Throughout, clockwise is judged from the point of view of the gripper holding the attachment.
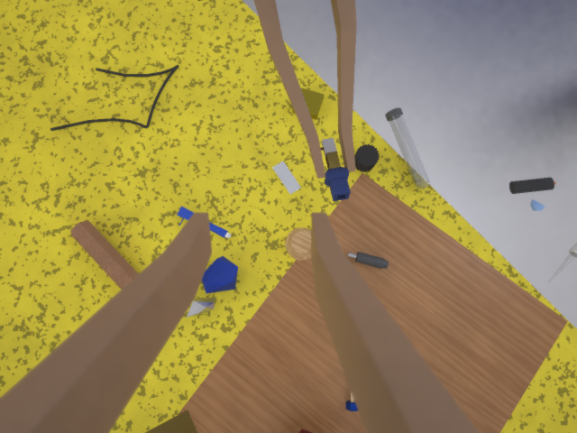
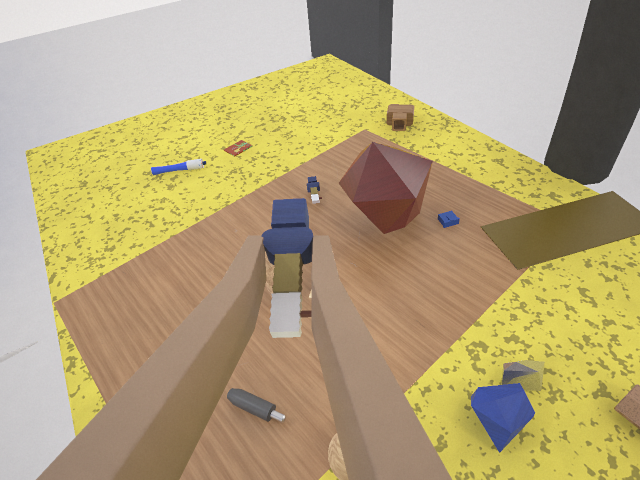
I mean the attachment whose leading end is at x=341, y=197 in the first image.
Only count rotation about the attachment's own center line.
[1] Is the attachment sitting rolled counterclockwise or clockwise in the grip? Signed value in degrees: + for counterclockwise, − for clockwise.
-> 5
